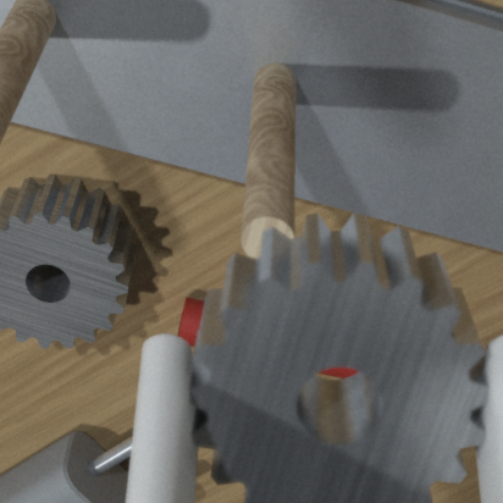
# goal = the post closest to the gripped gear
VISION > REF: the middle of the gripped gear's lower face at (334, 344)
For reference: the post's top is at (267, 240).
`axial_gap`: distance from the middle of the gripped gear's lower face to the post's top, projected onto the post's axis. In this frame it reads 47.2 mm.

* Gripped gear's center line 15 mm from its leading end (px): (338, 392)
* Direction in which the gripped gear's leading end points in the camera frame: [-0.01, -0.42, 0.91]
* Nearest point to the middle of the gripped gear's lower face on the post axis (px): (260, 410)
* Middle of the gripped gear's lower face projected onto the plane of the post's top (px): (328, 182)
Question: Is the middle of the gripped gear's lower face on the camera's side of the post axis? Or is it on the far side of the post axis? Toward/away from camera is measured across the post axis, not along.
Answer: Camera's side
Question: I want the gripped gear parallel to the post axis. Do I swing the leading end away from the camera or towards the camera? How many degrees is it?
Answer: Towards, 11°
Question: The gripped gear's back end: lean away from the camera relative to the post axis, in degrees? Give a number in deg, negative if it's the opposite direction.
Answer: -11
